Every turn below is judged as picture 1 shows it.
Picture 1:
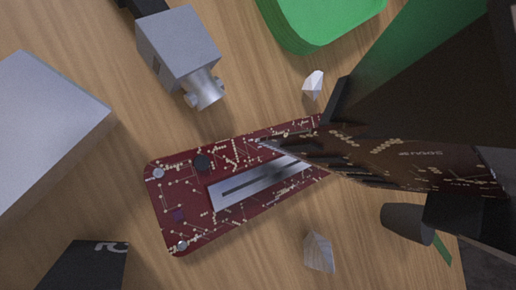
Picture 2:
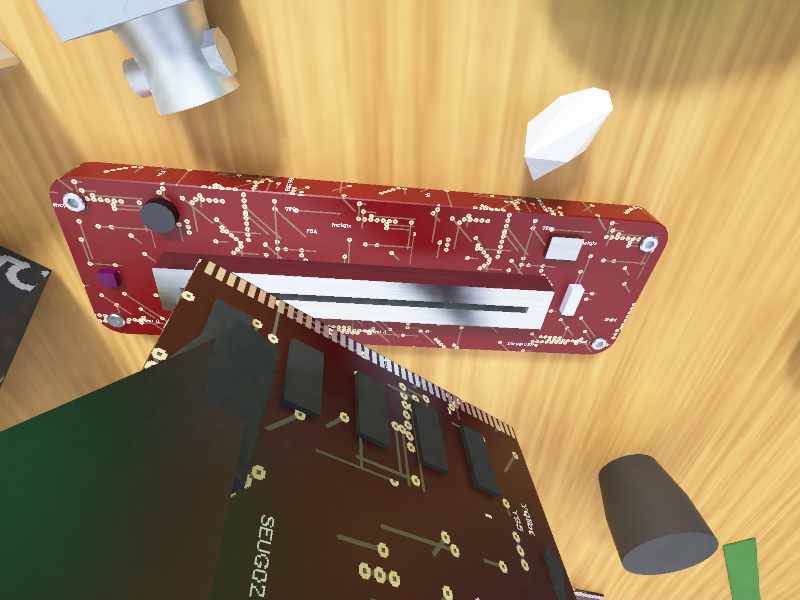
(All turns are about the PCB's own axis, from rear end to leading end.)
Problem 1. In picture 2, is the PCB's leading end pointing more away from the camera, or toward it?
away
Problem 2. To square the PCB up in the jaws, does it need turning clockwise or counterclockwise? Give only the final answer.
clockwise
